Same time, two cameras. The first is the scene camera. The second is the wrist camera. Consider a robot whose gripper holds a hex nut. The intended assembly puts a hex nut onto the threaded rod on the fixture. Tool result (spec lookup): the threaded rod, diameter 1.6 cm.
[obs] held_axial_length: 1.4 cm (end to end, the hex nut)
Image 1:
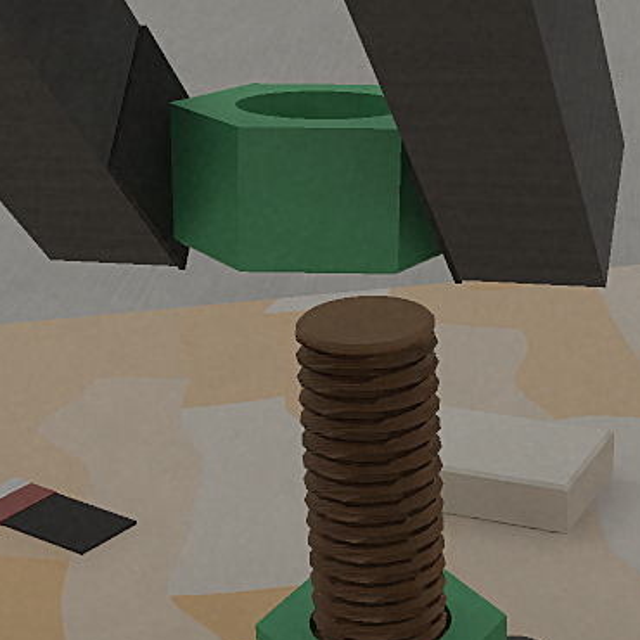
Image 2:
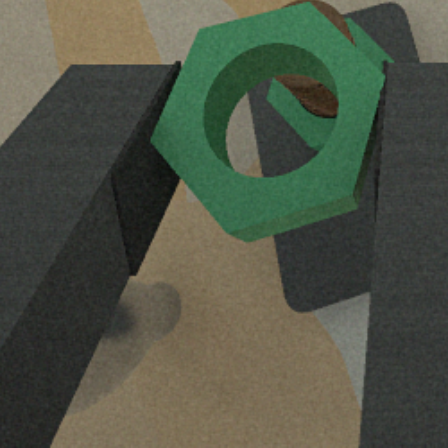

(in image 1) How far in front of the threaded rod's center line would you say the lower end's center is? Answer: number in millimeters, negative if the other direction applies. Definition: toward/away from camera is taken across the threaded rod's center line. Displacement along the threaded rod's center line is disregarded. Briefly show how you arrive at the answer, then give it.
Image 1: lower end at [320, 241], threaded rod at [365, 319]
Image 2: lower end at [285, 131], threaded rod at [304, 40]
Let g be the gap along the axis, d the offset away from image 1's camera, and s the offset to the right in image 1
s ≈ -4.2 mm
In image 1 it looks 7.9 mm out along the axis: 0.93 g + 0.37 d = 7.9
In image 2 it looks -9.1 mm out along the axis: 0.28 g + 0.91 d - 0.31 s = -9.1
Solving: g = 14.9 mm, d = -16.0 mm
Answer: 16.0
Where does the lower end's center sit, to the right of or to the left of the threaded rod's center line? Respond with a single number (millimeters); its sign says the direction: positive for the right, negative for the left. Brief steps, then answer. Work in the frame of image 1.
Lower end at [320, 241], threaded rod at [365, 319]
Gap along the axis ≈ 14.8 mm
Pushed straight on, it lands at [328, 378]
Its miss has a component of 40.0 px to the left
Scale that way ≈ 9.44 px/mm
Offset = 40.0 / 9.44 = 4.2 mm
Answer: -4.2
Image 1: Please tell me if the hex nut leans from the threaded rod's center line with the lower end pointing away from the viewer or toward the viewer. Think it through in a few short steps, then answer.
Lower end at [320, 241]
10 mm back along its center line: [321, 141]
If it were straight, that would be at [314, 144]
The difference has a component of 2.9 px away from the viewer
At about 2.89 px/mm, that's 2.9 / 2.89 = 1.0 mm
Its top leans asin(1.0 / 10) = 6° that way, so its lower end points toward the viewer
Answer: toward
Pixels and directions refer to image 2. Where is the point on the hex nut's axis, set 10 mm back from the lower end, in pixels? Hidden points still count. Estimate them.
[275, 114]
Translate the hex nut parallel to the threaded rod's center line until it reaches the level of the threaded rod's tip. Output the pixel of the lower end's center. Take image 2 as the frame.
[302, 141]
